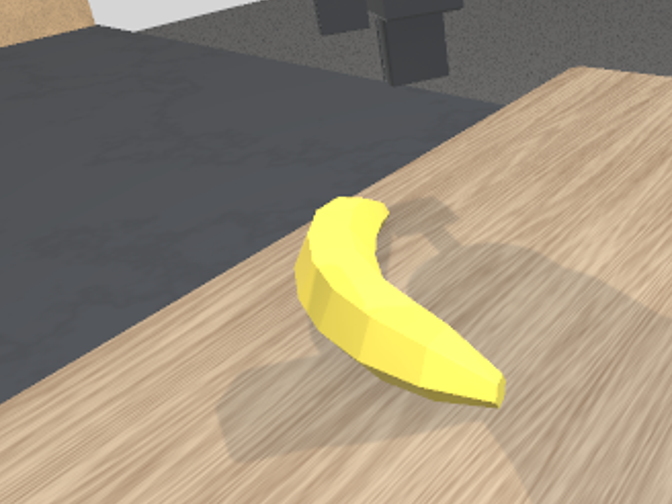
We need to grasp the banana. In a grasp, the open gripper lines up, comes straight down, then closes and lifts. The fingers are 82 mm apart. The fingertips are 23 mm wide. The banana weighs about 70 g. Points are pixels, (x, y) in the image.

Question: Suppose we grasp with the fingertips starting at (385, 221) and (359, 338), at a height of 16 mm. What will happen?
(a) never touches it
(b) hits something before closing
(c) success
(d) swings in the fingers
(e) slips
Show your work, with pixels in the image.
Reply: Way in: a finger hits the banana at (366, 314).
Answer: b
